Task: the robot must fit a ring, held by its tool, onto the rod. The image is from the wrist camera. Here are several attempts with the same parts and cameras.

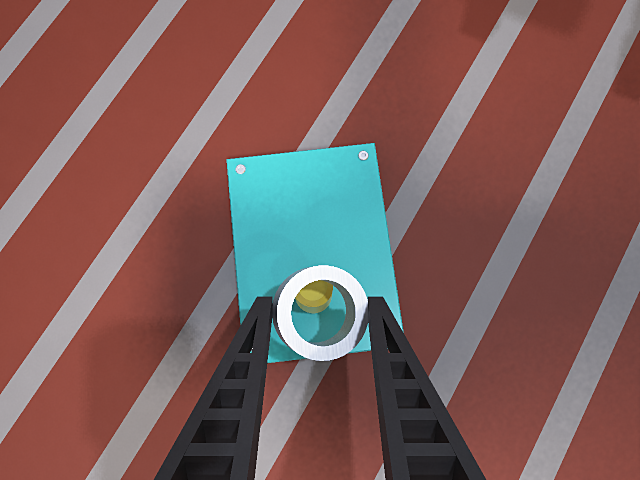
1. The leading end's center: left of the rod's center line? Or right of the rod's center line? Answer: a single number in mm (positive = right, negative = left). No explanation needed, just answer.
1
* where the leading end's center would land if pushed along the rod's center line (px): [316, 315]
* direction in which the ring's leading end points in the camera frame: [-0.22, 0.07, 0.97]

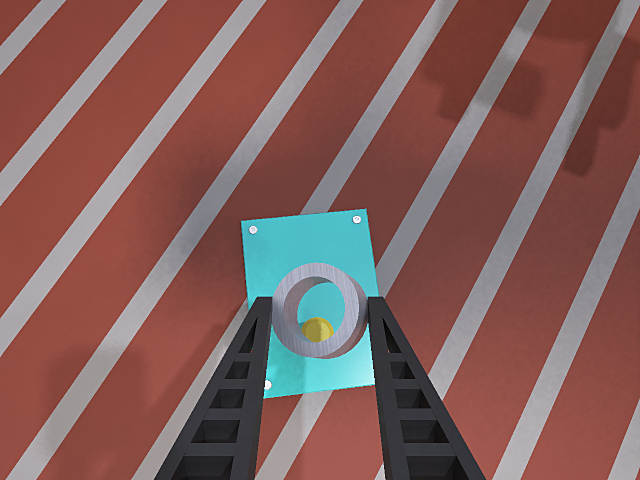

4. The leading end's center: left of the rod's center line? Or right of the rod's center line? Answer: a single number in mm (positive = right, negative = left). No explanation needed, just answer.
0
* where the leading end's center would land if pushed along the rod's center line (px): [317, 333]
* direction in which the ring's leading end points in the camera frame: [0.35, 0.23, 0.91]

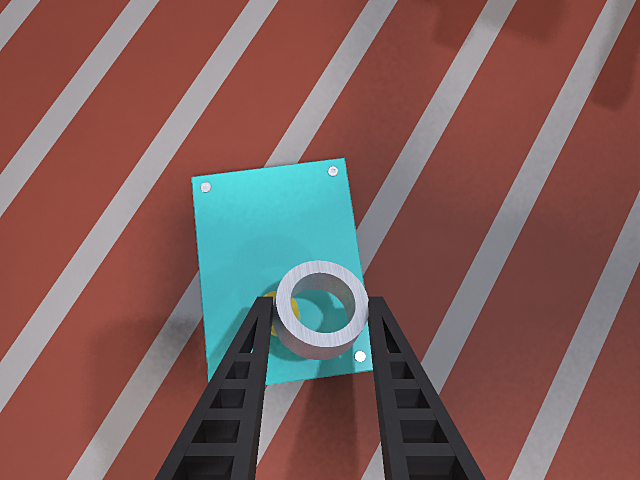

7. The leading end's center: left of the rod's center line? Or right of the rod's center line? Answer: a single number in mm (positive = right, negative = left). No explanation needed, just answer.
13
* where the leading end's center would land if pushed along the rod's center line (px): [316, 319]
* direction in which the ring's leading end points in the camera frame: [-0.18, 0.52, 0.84]

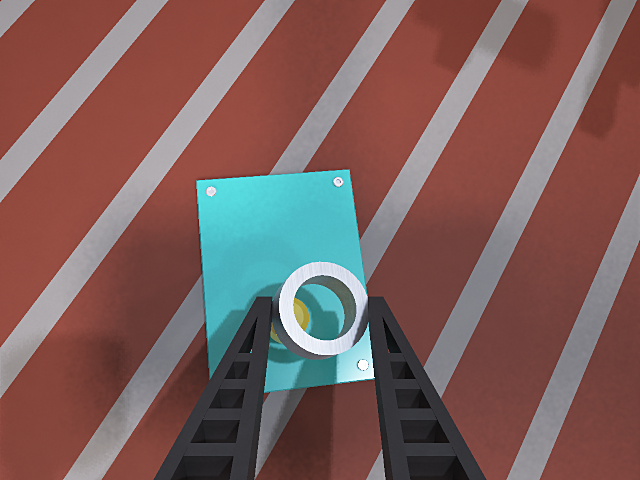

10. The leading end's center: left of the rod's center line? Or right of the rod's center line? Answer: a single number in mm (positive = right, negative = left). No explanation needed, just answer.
8
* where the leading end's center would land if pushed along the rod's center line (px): [312, 317]
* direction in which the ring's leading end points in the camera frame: [-0.29, 0.31, 0.90]

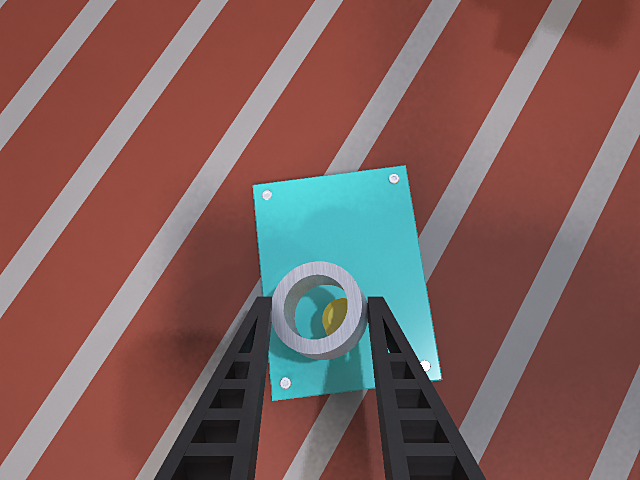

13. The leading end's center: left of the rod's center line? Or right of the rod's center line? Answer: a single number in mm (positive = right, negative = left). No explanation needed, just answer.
-6
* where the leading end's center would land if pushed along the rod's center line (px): [325, 317]
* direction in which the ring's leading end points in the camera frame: [0.26, 0.35, 0.90]

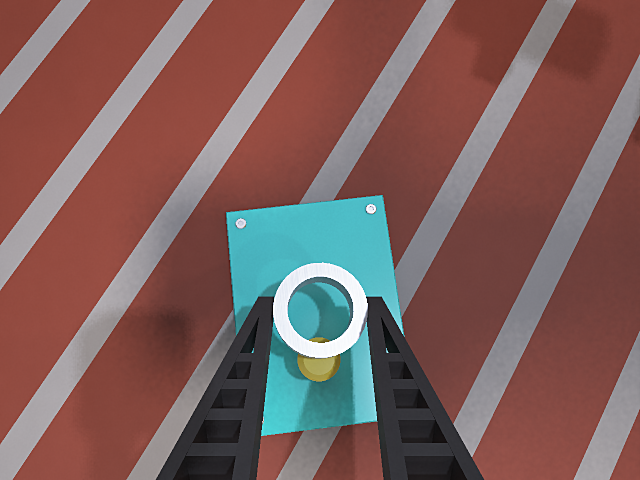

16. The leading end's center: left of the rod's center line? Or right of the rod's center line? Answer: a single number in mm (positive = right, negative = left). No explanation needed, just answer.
0
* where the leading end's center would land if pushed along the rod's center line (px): [318, 315]
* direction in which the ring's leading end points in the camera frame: [-0.05, 0.24, 0.97]
